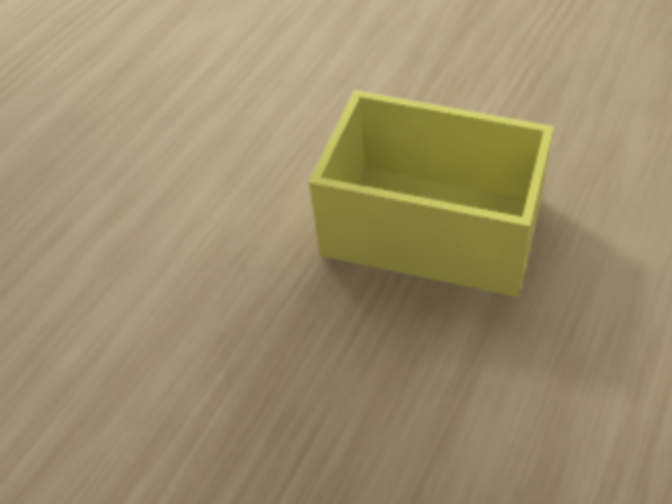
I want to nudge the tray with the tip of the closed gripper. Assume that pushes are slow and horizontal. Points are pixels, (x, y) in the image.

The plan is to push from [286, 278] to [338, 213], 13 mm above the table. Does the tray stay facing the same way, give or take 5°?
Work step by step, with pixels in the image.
In the image, it goes mostly up.
The center of mass is at [435, 198]. Projected to the push's height, it's at [435, 210].
The push's line passes left of the center of mass.
Pushing up, left of the center of mass, turns it clockwise.
Answer: No.
